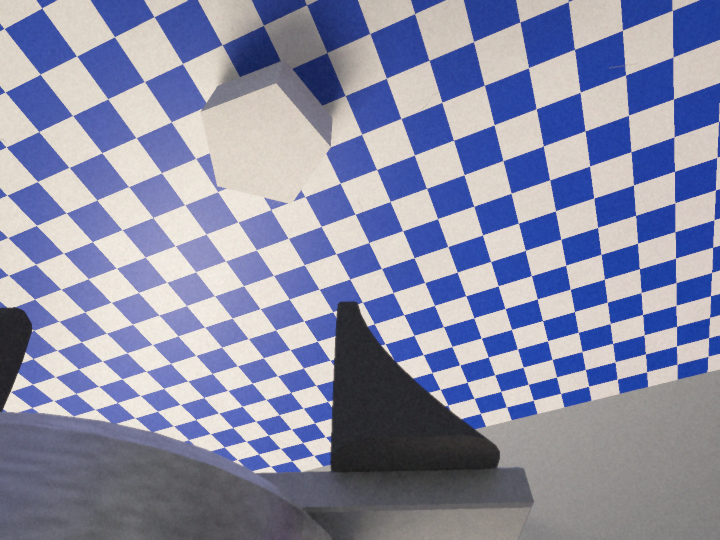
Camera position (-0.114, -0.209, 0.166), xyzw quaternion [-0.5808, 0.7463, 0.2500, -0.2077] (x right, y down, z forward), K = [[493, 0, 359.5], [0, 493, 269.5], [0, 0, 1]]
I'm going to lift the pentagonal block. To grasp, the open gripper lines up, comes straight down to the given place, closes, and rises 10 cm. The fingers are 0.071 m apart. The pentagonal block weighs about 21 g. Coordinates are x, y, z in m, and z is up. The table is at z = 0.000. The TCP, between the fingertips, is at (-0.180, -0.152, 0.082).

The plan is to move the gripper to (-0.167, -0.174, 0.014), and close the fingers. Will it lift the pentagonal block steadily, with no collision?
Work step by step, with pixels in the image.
Open fingertips: (170, 129) and (394, 126)
Their height above the table: 0.014 m
Way in: clear.
The fingers overlap it by 0.010 m from their tips.
Width at the pads: 0.036 m
Once gripped, the pads press on it head-on.
Weight: about 21 g
Center of mass: (268, 133), 0.003 m horizontally from the middle of where it's gripped
The pads can hold that.
Answer: Yes.
